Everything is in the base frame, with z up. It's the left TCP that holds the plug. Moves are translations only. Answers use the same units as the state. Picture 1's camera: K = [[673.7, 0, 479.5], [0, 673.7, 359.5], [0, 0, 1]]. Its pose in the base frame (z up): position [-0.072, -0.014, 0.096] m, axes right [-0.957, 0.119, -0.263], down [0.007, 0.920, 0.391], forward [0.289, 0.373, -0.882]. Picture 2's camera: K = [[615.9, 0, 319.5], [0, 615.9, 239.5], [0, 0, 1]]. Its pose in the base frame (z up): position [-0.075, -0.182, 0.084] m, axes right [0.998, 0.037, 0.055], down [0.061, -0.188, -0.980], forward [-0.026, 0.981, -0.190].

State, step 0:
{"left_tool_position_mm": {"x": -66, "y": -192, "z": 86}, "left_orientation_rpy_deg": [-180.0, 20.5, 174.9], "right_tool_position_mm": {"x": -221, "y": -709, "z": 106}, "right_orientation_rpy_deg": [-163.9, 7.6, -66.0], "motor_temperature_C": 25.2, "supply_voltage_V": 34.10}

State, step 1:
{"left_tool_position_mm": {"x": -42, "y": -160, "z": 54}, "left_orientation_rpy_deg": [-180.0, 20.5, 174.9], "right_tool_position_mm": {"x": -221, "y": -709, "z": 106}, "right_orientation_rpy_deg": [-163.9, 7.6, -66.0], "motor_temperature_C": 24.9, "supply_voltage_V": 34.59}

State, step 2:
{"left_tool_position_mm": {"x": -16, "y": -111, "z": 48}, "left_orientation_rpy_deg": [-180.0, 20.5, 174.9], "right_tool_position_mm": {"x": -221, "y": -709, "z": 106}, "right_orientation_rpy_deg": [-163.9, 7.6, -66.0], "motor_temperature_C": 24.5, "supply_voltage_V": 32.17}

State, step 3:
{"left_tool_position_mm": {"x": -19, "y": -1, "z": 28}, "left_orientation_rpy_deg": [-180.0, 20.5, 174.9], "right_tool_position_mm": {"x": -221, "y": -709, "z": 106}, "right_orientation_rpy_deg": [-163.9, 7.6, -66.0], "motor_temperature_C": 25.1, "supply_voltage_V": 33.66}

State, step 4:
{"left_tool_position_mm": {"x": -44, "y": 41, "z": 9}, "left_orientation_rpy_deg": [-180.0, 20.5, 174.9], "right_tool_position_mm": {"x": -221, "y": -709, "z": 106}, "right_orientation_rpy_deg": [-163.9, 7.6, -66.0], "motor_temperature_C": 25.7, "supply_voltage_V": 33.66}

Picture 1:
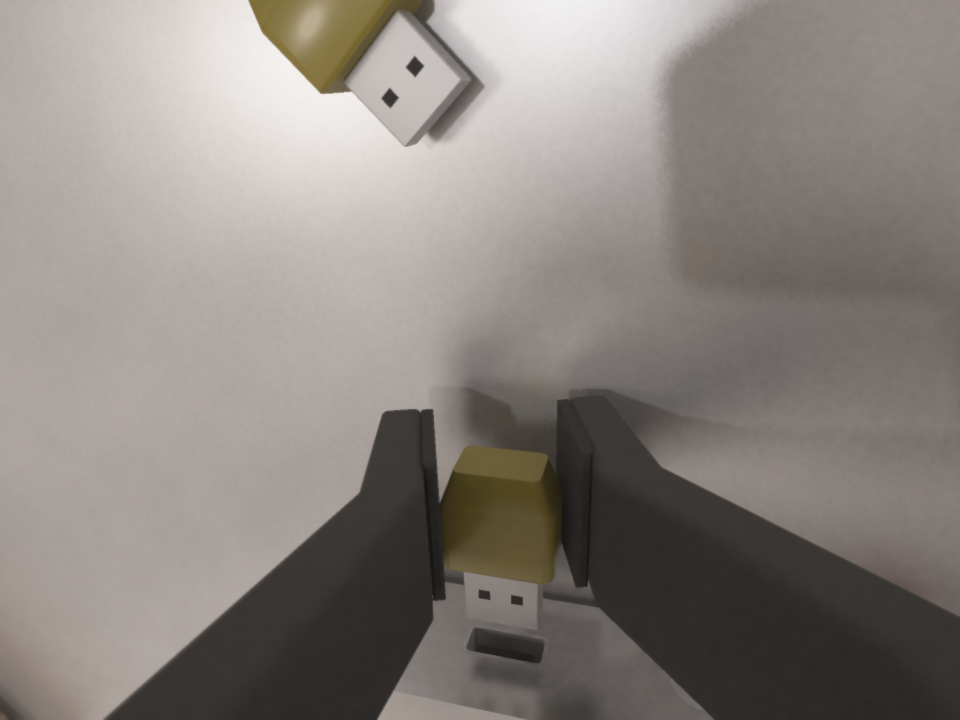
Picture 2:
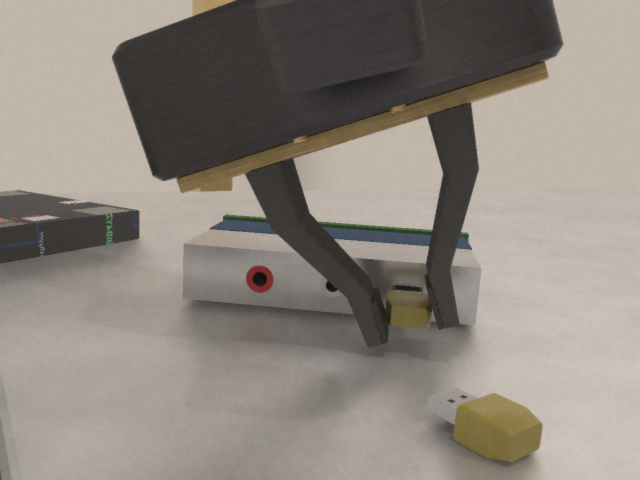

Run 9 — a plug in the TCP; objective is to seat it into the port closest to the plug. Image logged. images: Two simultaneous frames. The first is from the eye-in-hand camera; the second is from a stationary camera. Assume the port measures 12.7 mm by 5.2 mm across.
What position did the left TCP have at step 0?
{"x": -66, "y": -192, "z": 86}
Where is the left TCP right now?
{"x": -44, "y": 41, "z": 9}
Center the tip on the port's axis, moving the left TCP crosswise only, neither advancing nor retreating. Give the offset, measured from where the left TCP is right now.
{"x": 0, "y": 0, "z": 0}
